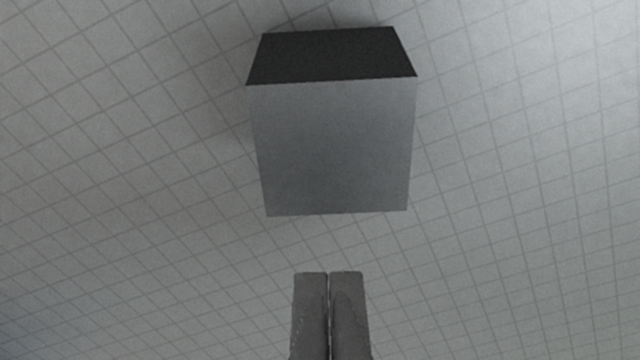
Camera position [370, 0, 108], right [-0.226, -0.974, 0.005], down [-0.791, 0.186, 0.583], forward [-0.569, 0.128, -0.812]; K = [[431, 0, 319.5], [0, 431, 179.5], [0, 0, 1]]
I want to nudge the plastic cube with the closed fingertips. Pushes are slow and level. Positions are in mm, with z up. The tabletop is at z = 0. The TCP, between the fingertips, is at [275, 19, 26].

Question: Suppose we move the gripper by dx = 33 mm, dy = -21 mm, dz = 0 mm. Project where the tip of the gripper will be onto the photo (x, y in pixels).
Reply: [383, 182]

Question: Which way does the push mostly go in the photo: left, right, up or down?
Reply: up

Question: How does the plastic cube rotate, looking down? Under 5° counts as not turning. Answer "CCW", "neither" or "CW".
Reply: CCW

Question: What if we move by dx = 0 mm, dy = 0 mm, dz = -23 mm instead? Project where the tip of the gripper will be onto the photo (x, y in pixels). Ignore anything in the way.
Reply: [327, 232]
